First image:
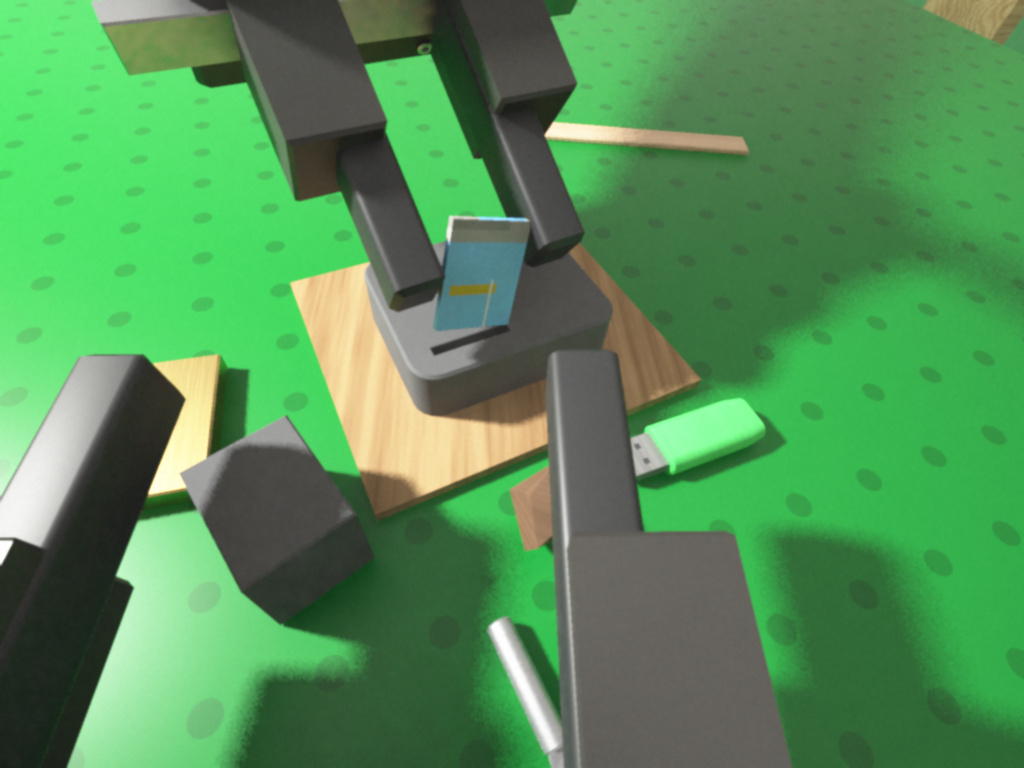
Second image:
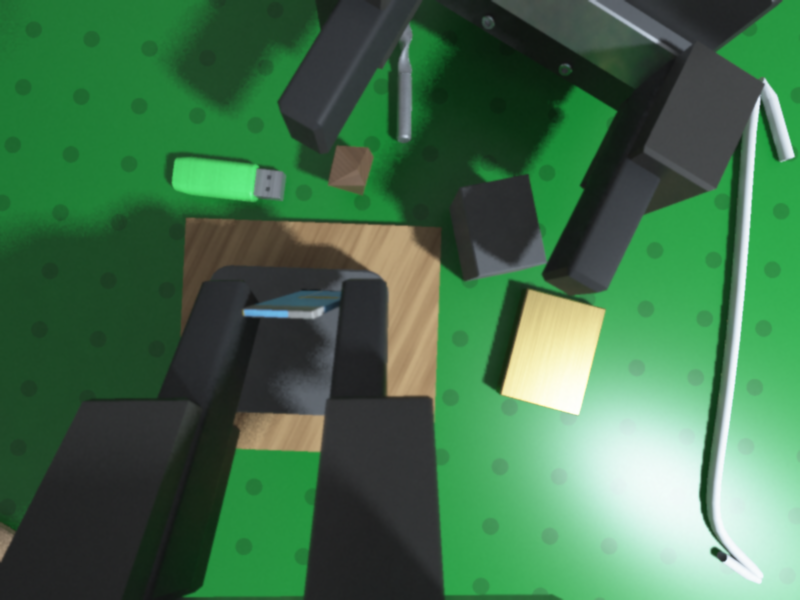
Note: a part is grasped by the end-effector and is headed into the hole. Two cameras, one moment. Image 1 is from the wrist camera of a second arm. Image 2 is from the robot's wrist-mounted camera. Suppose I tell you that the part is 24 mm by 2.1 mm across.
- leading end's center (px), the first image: (471, 326)
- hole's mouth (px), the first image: (471, 338)
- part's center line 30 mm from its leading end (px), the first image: (491, 226)
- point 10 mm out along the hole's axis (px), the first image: (471, 315)
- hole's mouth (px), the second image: (333, 294)
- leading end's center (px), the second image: (330, 293)
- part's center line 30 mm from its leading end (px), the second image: (280, 312)
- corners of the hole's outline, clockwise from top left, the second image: (301, 289), (365, 291), (365, 299), (300, 297)
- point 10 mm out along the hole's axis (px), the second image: (327, 293)
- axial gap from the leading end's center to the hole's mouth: 0.0054 m
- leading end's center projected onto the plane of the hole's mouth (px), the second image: (333, 294)
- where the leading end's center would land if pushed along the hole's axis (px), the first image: (471, 338)
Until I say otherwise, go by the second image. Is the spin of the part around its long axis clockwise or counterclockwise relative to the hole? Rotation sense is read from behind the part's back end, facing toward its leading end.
counterclockwise
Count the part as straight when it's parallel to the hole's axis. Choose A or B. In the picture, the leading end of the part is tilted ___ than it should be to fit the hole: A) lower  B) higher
B
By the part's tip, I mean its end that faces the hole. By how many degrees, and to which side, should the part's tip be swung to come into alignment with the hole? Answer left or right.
17.0 degrees, left
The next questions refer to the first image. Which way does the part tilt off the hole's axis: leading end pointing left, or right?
left
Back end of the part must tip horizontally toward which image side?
Left
